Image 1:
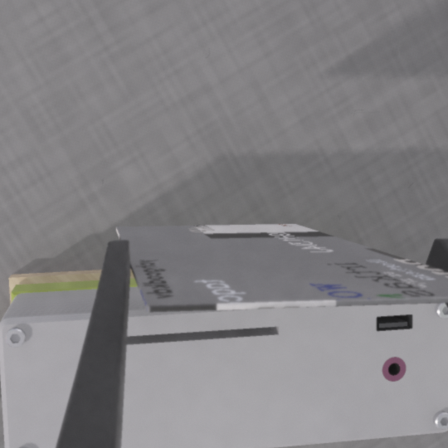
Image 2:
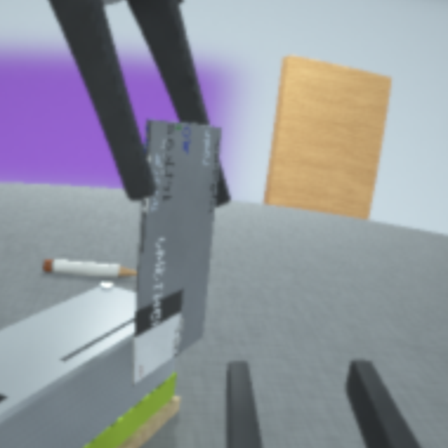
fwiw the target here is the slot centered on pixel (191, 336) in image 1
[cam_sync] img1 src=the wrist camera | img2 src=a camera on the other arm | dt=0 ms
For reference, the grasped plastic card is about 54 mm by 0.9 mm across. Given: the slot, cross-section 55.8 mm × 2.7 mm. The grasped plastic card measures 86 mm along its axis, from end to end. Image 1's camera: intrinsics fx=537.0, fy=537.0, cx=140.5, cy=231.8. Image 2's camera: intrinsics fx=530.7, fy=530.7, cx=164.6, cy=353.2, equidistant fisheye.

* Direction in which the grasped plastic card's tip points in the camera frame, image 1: [-0.10, -0.14, 0.99]

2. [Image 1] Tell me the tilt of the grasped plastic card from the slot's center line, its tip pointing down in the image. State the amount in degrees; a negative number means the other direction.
-2.5

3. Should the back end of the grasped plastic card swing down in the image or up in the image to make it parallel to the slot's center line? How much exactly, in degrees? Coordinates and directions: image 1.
Up, 2.5 deg

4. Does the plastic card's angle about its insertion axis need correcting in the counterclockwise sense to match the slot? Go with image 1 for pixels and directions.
Yes.

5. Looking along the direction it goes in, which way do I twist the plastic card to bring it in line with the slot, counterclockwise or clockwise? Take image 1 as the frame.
Twist it 1.5° counterclockwise.
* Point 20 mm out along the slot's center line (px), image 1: (206, 357)
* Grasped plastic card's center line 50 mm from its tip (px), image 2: (181, 227)
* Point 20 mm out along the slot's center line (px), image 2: (106, 291)
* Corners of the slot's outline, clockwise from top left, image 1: (100, 338), (278, 326), (278, 334), (100, 346)

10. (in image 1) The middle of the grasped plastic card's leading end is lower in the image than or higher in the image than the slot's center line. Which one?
Higher

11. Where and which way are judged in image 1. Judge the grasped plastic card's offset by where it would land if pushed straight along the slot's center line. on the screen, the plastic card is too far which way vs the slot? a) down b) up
b

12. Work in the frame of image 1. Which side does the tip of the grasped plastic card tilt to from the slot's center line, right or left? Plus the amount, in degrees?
Right, 0.7 deg

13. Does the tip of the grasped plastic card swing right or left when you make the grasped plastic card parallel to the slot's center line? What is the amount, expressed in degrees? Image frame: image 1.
Left, 0.7 deg
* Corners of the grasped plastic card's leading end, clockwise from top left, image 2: (133, 383), (199, 338), (201, 338), (136, 384)
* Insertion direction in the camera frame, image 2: [-0.10, 0.90, 0.43]
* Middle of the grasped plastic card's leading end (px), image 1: (206, 226)
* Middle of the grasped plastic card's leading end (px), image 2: (171, 358)

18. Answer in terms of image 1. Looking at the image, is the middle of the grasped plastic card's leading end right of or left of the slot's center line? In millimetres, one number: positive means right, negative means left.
+4
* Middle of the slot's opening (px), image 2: (103, 336)
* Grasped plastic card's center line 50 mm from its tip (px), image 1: (259, 256)
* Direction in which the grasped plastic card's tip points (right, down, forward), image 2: [-0.07, 0.91, 0.40]
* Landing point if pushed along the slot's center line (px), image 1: (204, 225)
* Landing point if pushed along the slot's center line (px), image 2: (170, 365)
